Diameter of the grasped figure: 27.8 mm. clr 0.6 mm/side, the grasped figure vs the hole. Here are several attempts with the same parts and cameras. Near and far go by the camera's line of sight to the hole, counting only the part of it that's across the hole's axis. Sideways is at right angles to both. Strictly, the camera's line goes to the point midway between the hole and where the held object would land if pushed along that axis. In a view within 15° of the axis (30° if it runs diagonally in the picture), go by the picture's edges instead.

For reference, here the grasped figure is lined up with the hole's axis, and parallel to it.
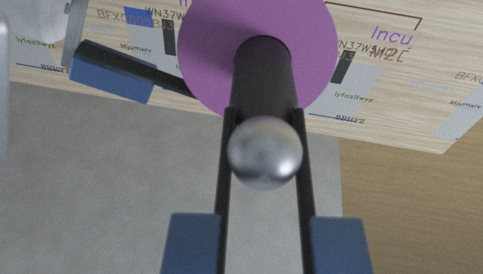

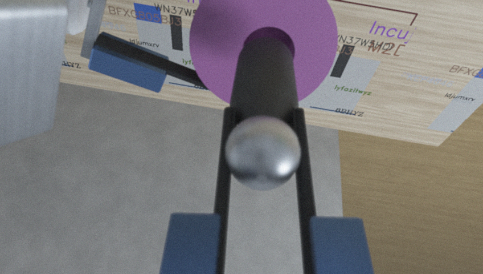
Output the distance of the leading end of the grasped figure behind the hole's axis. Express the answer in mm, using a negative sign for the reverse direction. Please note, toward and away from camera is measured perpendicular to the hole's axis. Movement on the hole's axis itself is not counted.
-2

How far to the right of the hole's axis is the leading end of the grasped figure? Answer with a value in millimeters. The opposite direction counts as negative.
-2

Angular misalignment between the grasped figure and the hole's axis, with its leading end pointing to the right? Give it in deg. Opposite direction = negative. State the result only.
2
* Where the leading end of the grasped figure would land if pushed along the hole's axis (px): (264, 50)
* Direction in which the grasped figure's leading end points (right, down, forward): [0.07, -0.61, 0.79]
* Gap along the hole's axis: 17 mm

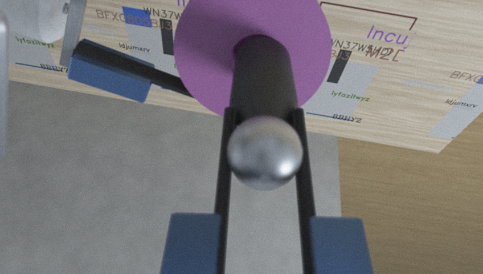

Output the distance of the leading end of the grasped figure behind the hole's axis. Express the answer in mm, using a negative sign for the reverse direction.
-1

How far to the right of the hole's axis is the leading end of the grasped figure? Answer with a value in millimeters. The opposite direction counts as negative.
2

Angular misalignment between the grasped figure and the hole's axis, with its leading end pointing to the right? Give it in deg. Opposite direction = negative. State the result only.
0
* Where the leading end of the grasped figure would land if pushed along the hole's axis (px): (262, 60)
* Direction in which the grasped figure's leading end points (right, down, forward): [0.04, -0.61, 0.79]
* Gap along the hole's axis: 4 mm

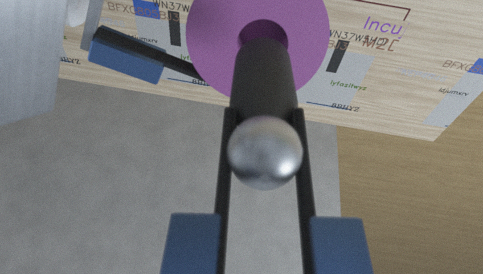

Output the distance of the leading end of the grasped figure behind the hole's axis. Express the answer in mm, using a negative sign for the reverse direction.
0

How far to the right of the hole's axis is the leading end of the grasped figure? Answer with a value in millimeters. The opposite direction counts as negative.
0

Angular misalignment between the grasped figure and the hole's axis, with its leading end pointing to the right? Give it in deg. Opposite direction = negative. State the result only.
0
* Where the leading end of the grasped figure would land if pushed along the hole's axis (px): (262, 45)
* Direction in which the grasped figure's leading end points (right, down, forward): [0.04, -0.61, 0.79]
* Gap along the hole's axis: 24 mm

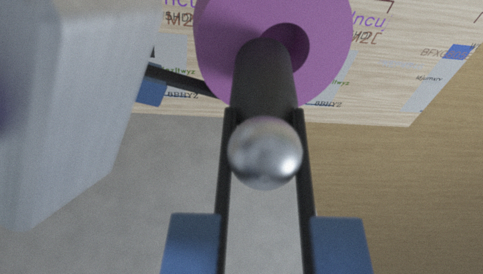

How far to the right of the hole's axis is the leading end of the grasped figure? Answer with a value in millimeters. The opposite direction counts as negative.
-11

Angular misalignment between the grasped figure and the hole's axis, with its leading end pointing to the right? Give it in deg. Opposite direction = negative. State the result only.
10
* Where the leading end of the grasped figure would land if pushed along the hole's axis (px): (261, 61)
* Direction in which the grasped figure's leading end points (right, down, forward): [0.04, -0.61, 0.79]
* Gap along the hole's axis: 3 mm
